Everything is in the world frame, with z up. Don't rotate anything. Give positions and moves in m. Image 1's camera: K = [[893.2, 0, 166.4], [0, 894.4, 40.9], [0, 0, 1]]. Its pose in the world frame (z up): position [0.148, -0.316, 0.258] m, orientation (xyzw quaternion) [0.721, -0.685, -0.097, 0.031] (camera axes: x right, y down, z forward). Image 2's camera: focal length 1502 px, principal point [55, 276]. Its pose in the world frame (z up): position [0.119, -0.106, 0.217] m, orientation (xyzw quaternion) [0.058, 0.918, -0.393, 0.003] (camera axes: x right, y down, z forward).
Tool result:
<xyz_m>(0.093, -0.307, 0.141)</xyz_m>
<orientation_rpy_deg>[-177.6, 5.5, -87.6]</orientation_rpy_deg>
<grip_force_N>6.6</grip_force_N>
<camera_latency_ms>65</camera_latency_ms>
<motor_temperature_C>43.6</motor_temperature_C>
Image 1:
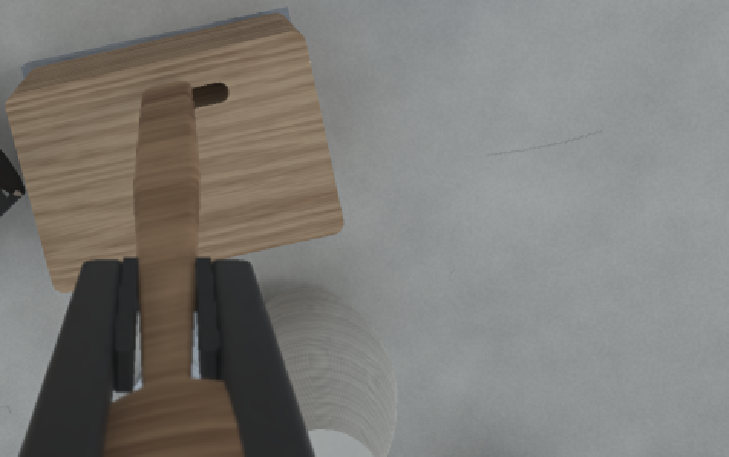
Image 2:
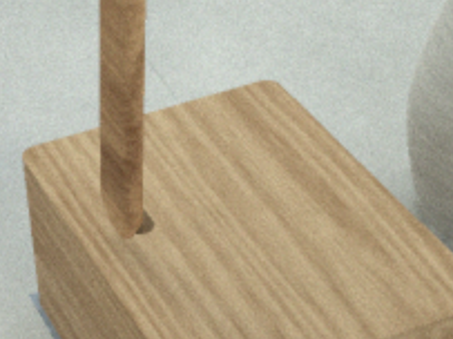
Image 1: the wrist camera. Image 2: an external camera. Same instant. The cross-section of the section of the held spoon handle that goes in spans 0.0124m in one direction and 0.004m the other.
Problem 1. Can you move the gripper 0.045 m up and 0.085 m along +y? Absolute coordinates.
(0.093, -0.222, 0.186)
